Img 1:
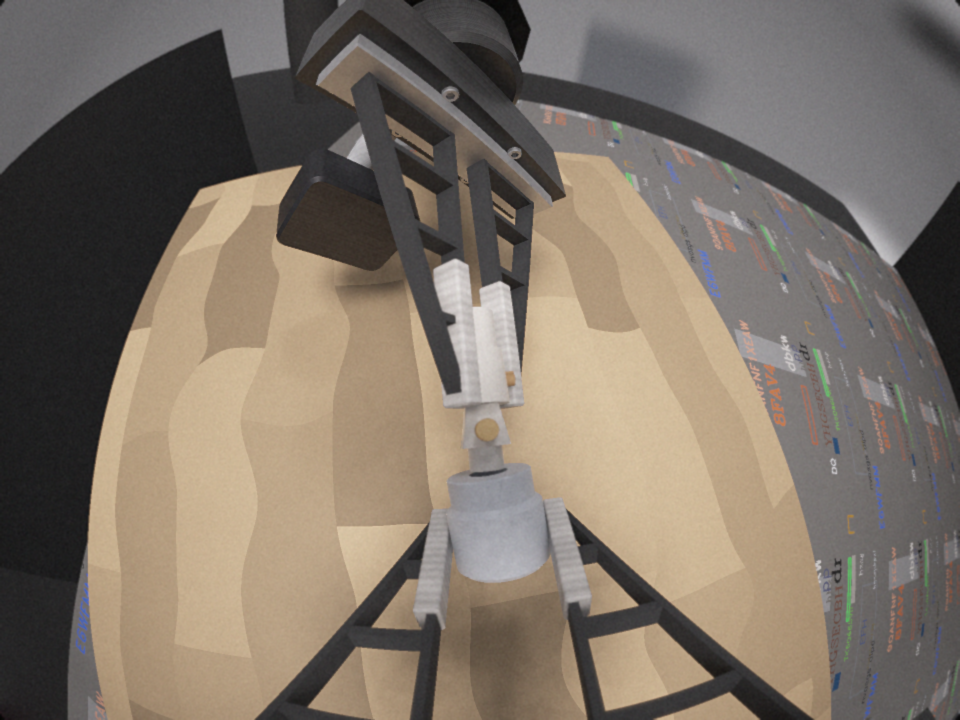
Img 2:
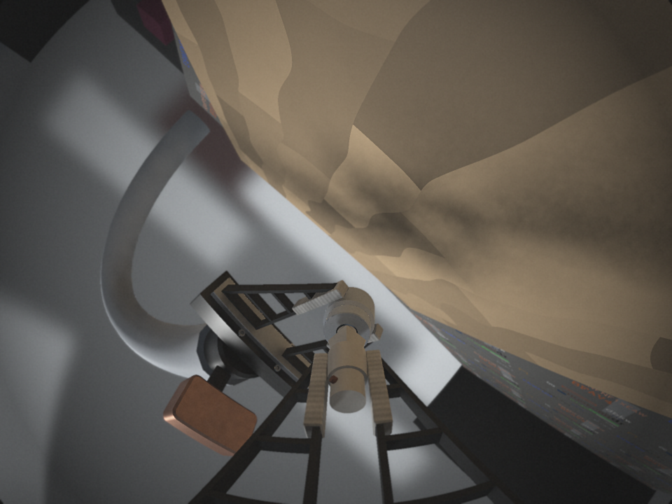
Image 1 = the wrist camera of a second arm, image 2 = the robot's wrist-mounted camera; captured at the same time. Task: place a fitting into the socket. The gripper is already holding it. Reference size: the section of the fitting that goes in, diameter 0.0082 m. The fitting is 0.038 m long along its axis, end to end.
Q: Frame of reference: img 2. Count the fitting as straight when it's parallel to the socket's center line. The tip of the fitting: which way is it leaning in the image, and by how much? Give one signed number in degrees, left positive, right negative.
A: 6°
